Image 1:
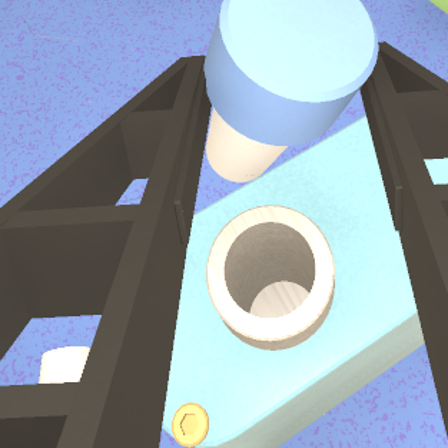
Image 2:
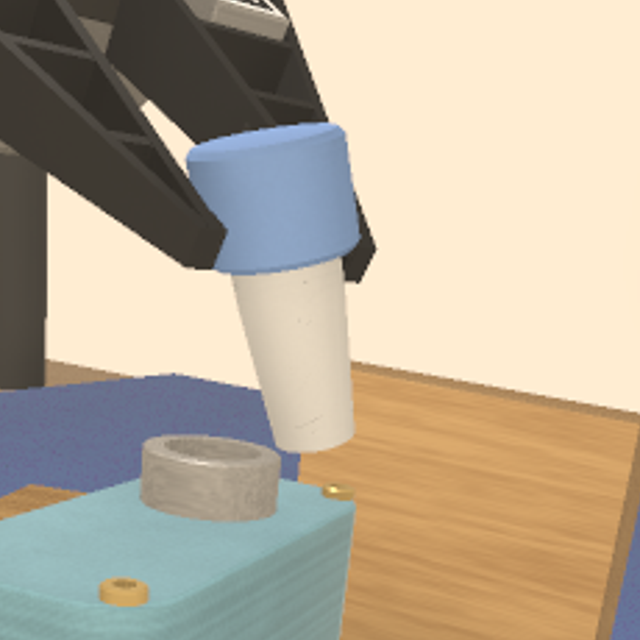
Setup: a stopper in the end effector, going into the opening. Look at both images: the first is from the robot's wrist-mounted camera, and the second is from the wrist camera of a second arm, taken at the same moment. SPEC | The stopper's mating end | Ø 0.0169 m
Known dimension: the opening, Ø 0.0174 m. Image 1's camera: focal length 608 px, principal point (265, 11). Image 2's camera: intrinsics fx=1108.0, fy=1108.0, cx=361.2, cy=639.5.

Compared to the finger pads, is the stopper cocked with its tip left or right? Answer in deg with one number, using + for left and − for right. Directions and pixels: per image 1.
18
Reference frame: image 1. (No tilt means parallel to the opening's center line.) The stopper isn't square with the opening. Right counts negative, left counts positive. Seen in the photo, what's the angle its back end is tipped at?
-17°
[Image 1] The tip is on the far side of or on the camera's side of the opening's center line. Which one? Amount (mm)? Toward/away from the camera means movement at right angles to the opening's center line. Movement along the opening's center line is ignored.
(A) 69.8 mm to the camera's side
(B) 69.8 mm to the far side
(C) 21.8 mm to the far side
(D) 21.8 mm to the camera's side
C
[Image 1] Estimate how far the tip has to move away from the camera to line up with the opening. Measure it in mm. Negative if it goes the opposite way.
-21.8
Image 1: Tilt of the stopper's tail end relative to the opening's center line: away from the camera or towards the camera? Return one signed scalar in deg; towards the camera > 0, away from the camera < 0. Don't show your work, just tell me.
7
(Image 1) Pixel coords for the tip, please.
(238, 150)
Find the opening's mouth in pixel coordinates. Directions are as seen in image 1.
(269, 268)
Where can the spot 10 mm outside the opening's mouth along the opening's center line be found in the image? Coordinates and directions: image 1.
(265, 252)
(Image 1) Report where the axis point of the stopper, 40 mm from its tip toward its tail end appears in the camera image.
(291, 46)
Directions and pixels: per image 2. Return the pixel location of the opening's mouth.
(213, 449)
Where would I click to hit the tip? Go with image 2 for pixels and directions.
(315, 437)
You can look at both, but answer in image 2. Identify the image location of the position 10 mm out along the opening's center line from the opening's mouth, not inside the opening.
(217, 392)
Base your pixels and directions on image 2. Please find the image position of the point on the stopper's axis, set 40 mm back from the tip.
(271, 181)
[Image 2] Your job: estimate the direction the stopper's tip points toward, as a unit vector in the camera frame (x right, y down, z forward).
[0.14, 0.85, 0.51]
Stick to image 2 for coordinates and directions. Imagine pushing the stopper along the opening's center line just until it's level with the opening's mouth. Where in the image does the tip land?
(310, 476)
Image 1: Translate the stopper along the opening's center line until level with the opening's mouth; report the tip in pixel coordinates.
(242, 163)
